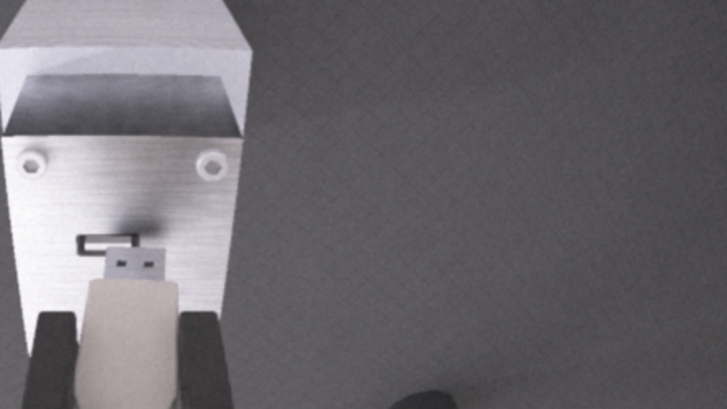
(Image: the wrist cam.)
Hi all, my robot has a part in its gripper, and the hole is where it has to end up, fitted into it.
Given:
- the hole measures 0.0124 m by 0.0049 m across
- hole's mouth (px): (107, 245)
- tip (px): (136, 255)
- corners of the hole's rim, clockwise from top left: (77, 235), (137, 236), (137, 254), (78, 254)
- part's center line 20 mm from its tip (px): (131, 323)
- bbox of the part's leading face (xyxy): [106, 245, 166, 264]
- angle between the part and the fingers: 7 degrees
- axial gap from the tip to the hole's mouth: 3.8 mm
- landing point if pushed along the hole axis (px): (136, 244)
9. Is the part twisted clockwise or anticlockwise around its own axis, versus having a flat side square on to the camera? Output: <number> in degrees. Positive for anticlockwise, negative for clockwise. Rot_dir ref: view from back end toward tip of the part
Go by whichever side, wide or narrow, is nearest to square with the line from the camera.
+3
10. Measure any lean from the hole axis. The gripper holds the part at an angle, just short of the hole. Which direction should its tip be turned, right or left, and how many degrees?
Left, 3 degrees
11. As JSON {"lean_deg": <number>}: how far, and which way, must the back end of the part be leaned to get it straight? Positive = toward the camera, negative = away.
{"lean_deg": 2}
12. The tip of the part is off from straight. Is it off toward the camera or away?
toward
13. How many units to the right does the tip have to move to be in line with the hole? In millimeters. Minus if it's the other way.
-5.9
